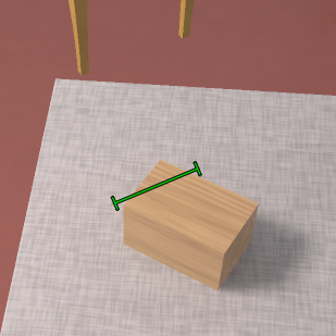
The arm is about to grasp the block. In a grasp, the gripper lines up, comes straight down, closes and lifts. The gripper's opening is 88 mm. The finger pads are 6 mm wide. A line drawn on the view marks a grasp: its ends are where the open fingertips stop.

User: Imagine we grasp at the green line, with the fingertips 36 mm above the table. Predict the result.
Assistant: It slips out as the fingers close.
